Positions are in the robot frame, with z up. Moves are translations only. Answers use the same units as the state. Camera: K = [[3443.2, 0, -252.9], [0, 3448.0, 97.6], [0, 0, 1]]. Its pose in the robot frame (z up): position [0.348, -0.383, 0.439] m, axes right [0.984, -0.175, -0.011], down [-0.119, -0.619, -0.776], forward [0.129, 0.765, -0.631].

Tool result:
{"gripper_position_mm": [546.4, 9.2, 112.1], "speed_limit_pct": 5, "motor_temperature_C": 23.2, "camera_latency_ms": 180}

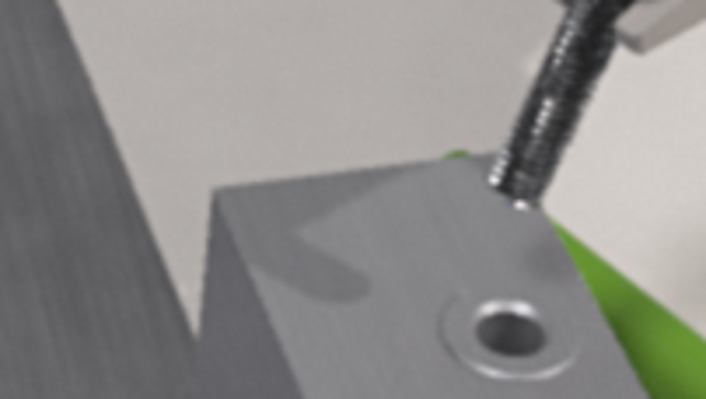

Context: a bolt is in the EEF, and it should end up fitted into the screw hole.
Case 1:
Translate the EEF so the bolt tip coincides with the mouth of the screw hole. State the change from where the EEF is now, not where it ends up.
[2.3, -3.2, -27.0]
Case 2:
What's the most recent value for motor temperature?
23.2 C
